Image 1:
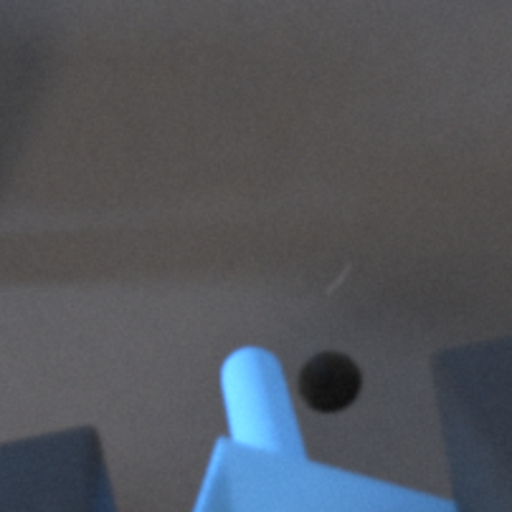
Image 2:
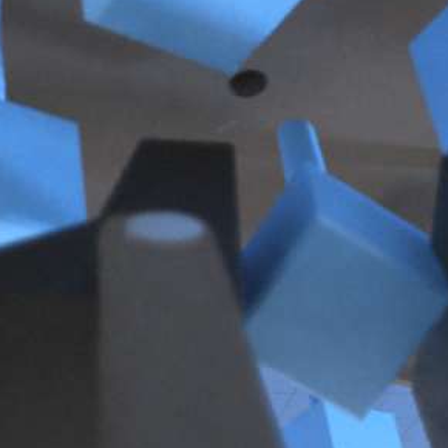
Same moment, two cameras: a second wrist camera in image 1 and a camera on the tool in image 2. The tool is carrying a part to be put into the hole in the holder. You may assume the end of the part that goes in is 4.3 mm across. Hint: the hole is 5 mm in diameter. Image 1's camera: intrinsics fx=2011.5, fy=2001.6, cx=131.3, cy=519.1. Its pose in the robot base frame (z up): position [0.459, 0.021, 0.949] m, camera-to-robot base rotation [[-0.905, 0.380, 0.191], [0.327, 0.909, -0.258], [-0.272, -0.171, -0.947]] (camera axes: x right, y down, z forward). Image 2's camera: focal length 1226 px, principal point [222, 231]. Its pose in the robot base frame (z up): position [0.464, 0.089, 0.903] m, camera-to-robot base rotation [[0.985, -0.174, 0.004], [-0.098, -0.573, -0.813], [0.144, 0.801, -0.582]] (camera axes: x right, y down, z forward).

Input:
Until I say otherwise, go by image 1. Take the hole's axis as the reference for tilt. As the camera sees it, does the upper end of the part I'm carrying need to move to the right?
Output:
No
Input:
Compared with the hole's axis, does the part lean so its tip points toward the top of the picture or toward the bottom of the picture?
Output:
up
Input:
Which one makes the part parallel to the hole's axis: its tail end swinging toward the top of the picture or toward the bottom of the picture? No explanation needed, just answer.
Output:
up
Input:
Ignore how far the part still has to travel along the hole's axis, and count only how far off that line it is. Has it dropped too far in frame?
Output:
Yes
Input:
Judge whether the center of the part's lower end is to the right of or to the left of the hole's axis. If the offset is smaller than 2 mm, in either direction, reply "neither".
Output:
left
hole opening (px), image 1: [329, 381]
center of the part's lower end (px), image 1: [252, 376]
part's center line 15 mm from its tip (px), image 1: [267, 440]
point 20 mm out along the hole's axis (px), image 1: [276, 311]
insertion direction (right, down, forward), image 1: [0.27, 0.17, 0.95]
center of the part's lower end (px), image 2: [296, 135]
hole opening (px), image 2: [247, 83]
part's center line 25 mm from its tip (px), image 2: [312, 204]
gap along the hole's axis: 0.95 cm
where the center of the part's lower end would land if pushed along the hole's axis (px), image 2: [282, 76]
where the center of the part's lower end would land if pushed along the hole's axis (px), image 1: [278, 405]
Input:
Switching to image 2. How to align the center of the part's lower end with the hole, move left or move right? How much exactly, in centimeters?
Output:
left, 0.43 cm
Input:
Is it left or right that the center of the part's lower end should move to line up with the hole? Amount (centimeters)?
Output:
left, 0.43 cm
